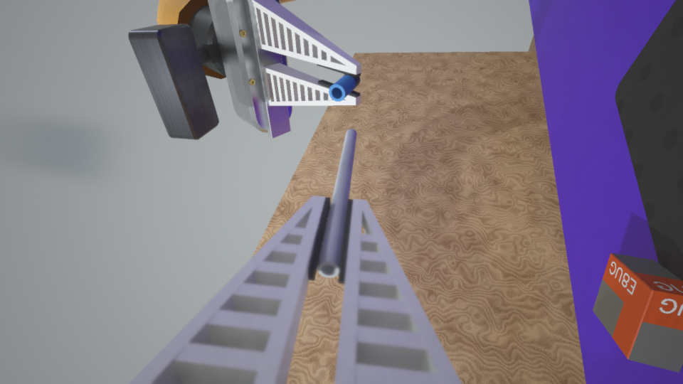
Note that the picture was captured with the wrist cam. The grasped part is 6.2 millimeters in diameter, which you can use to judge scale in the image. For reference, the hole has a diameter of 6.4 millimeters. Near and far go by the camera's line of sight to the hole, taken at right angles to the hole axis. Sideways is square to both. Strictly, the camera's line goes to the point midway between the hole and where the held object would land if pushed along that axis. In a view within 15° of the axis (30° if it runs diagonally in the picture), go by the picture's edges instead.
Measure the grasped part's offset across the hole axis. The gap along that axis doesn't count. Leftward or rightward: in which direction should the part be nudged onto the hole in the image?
Leftward

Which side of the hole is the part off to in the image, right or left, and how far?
Right, 21.3 mm

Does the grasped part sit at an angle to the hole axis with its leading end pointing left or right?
left

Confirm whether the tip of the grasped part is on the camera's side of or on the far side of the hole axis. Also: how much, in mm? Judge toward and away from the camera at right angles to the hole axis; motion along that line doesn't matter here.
far side, 10.4 mm

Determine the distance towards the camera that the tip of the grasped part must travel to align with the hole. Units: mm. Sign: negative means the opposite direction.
10.4

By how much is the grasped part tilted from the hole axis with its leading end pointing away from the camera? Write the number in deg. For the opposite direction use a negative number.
18

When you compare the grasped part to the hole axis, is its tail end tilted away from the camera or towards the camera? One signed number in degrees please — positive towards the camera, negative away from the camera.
18
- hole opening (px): (336, 93)
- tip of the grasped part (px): (351, 133)
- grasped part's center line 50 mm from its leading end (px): (344, 175)
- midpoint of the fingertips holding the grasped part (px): (339, 202)
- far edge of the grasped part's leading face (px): (347, 137)
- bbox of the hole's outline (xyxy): [331, 87, 342, 98]
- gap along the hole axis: 2.9 mm
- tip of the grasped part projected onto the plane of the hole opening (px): (353, 131)
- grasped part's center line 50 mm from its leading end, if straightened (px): (311, 184)
